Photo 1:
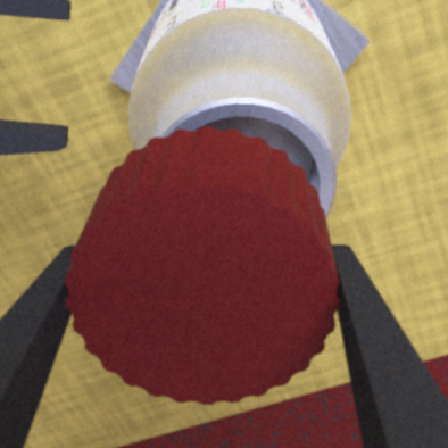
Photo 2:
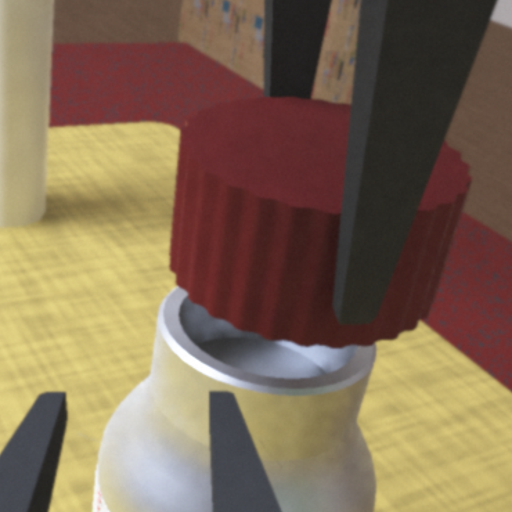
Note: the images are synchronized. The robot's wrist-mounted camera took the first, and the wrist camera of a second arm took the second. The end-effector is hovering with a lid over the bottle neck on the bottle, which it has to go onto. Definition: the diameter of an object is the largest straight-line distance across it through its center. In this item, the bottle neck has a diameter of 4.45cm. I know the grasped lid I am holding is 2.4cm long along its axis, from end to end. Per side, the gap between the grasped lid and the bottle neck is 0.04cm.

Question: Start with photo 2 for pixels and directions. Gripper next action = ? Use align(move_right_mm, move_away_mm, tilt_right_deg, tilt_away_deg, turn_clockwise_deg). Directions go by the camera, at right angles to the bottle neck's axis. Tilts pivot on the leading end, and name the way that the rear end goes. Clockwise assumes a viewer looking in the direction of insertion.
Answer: align(-3.8, 5.9, 2, 2, 0)
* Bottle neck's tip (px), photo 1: (241, 189)
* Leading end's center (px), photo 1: (210, 234)
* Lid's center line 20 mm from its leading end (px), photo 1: (204, 291)
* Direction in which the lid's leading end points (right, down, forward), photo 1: [0.00, -0.47, 0.88]
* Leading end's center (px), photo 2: (300, 269)
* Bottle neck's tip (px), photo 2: (268, 323)
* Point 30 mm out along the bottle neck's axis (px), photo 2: (298, 186)
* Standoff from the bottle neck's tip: 16 mm
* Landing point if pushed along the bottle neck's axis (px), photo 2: (283, 343)
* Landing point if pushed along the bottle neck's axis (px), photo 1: (212, 195)
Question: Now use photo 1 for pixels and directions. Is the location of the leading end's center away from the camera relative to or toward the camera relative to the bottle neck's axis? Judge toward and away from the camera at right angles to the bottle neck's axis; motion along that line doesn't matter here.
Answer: Away
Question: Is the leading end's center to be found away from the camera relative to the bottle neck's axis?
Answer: Yes
